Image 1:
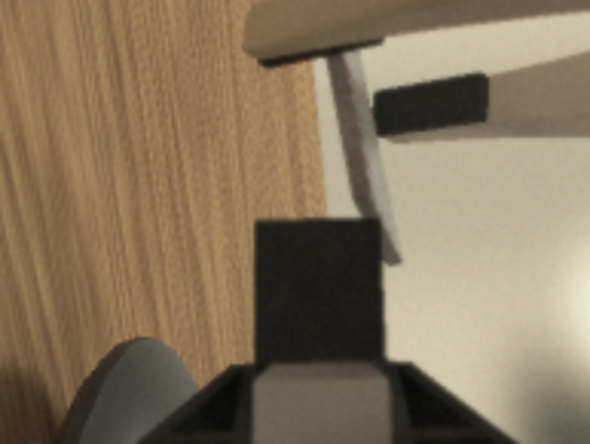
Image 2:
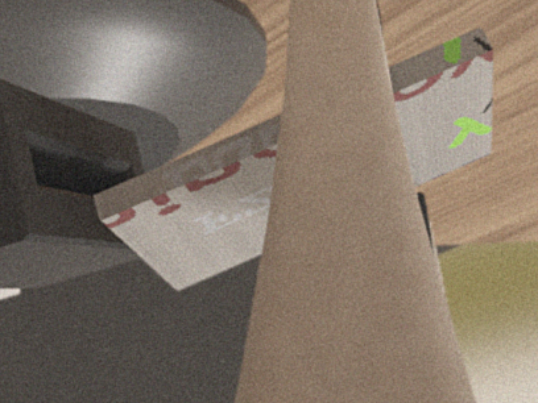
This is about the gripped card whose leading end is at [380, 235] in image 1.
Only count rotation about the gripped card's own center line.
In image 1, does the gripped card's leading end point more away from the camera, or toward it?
Toward
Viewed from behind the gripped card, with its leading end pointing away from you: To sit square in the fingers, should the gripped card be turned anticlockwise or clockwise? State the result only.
Clockwise
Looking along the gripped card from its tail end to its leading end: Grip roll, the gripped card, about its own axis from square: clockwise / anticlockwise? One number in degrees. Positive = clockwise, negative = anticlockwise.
-23
